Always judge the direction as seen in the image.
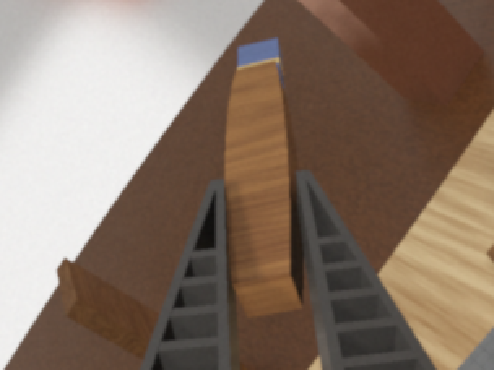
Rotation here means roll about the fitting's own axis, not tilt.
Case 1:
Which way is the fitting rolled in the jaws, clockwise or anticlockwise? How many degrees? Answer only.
Anticlockwise, 10.6 degrees
